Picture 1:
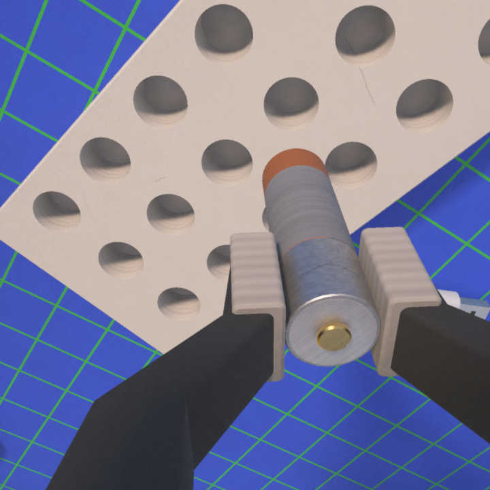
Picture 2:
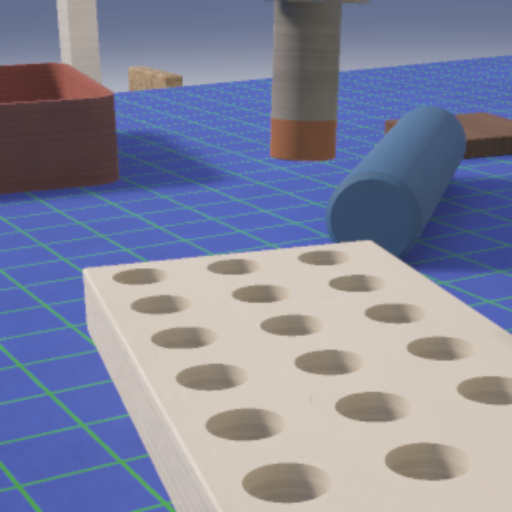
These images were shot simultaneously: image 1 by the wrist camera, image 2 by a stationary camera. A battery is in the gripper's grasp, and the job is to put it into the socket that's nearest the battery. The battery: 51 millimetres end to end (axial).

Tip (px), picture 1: (294, 177)
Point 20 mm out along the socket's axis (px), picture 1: (292, 132)
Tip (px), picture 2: (302, 158)
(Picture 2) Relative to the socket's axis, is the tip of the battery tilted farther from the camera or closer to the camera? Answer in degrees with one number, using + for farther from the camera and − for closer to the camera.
-5
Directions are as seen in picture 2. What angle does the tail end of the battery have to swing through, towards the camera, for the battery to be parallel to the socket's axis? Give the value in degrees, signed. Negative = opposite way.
5
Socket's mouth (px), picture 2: (293, 325)
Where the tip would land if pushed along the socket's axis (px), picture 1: (291, 114)
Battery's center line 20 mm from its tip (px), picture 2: (305, 63)
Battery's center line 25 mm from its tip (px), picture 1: (309, 239)
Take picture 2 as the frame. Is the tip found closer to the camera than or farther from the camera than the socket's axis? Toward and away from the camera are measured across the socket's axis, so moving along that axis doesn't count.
Closer
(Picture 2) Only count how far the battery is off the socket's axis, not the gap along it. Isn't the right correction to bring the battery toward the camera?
No
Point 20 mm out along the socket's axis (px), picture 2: (292, 241)
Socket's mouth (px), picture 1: (291, 104)
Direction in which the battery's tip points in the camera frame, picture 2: [-0.02, 0.96, 0.29]
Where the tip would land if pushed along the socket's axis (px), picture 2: (304, 326)
